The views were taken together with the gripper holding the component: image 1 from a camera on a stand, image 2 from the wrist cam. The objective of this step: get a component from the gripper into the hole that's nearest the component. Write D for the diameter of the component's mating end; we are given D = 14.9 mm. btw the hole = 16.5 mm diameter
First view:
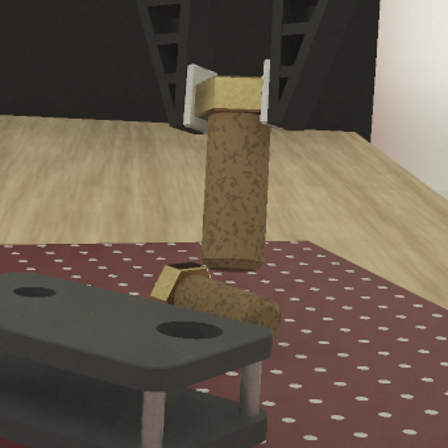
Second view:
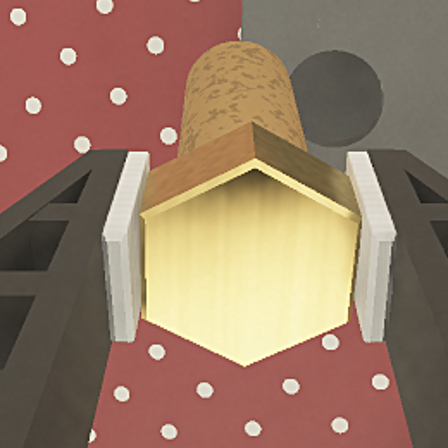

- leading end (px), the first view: (232, 269)
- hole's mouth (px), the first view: (189, 329)
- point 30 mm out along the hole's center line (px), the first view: (196, 208)
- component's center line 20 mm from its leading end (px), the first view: (236, 185)
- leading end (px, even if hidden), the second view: (238, 85)
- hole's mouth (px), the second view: (333, 99)
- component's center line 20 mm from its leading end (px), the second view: (242, 147)
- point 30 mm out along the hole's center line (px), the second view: (331, 132)
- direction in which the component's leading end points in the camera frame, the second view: [-0.03, -0.39, 0.92]
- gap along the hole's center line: 17.8 mm
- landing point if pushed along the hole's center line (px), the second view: (253, 73)
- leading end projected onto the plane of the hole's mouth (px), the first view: (227, 344)

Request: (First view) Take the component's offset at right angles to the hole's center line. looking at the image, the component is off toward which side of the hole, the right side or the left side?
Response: the right side

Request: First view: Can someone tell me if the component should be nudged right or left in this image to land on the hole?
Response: It should be nudged left.

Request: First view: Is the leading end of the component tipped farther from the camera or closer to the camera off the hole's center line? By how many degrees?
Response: 17.2° closer

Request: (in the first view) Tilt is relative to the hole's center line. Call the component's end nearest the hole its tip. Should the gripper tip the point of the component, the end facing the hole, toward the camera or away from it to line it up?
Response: Away from it

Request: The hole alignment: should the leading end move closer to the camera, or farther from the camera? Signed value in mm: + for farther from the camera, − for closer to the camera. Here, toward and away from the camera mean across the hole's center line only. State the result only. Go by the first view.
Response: 10.7

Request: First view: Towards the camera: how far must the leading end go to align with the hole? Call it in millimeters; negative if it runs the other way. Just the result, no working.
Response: -10.7
